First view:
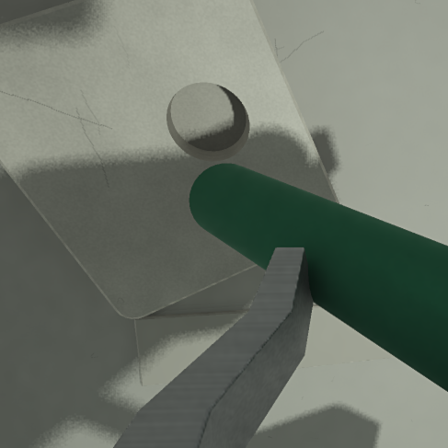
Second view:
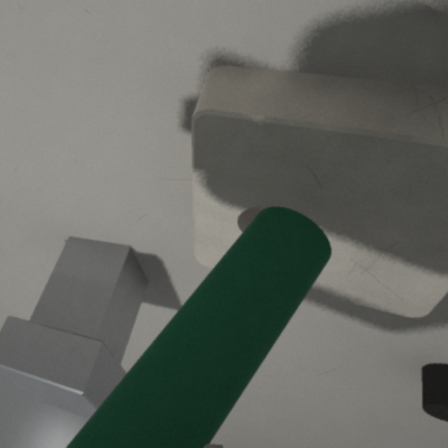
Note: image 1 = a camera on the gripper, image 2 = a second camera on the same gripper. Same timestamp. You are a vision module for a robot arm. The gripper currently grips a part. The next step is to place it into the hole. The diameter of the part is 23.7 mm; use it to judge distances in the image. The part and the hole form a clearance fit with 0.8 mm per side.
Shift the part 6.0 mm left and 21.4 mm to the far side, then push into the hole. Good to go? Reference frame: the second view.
No. Swing the part's tail end 20° right and 8° to the far side, pivoting on its tip. Then make that move, and guide it straight in.
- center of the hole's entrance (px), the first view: (209, 123)
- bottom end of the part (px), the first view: (227, 200)
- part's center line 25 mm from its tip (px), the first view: (263, 218)
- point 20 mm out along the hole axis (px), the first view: (209, 131)
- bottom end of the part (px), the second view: (291, 237)
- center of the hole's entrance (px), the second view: (273, 227)
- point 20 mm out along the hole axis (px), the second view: (264, 276)
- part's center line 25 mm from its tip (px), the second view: (249, 294)
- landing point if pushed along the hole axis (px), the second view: (298, 195)
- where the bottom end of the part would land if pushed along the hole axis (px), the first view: (226, 187)

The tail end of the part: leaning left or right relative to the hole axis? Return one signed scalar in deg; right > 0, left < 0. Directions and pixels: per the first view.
21

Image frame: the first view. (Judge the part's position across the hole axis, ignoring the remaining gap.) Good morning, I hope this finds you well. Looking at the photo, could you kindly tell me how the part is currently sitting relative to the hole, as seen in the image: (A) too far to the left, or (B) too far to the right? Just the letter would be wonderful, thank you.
B

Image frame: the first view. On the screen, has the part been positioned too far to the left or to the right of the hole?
It has been positioned too far to the right.

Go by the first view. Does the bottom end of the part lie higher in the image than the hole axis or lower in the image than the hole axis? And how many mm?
22.1 mm lower
